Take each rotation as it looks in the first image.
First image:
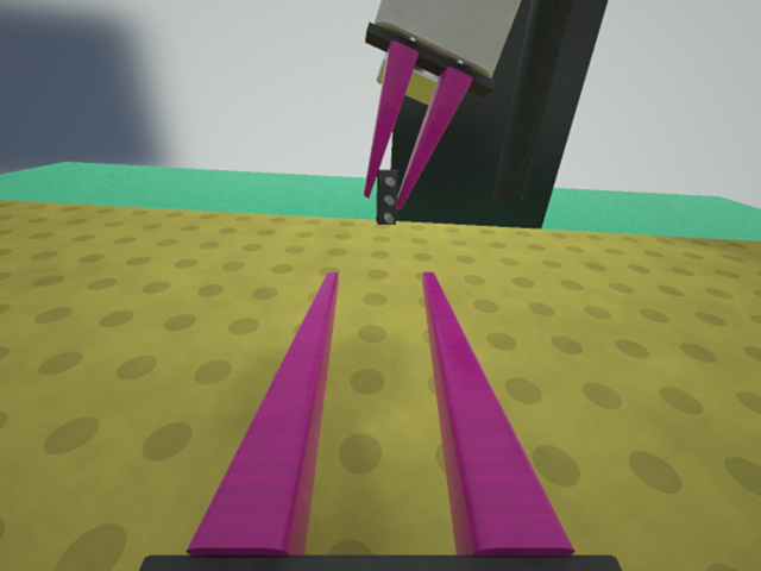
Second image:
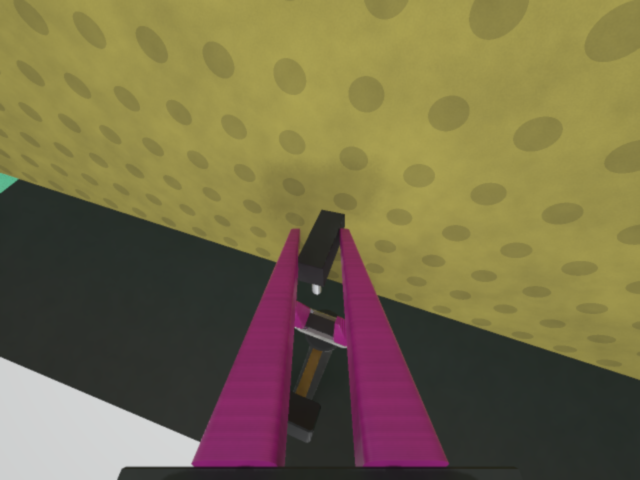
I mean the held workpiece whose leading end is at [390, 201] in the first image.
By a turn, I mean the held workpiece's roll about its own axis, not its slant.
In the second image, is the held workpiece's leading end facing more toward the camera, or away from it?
Away
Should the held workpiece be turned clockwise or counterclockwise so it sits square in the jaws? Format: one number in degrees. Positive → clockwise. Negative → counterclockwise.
+18.7
